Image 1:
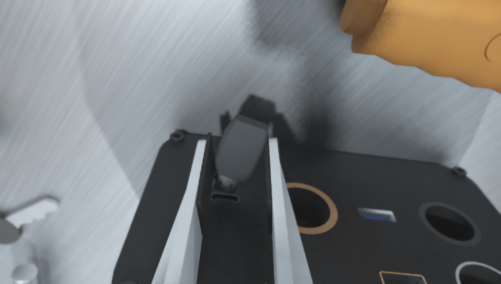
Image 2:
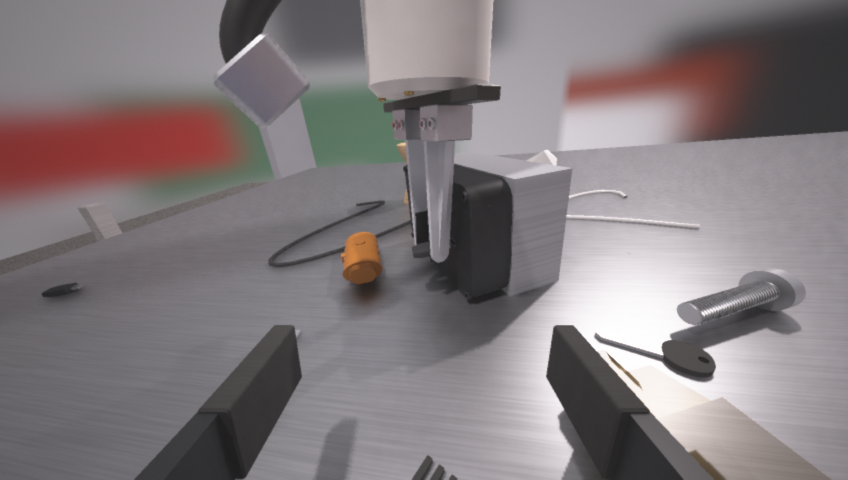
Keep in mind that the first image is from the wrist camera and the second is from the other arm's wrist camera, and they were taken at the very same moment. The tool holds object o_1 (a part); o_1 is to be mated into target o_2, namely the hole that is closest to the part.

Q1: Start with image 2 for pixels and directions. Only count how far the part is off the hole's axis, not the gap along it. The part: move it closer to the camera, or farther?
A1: Farther
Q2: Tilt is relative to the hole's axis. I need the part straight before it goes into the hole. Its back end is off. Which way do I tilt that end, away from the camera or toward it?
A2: Toward the camera.
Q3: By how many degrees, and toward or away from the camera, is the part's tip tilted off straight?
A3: 14.5 degrees, toward the camera.
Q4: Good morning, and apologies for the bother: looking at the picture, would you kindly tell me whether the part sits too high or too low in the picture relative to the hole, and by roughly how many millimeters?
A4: Too low, by 1.0 mm
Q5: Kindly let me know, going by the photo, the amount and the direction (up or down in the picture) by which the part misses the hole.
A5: Down, 1.0 mm
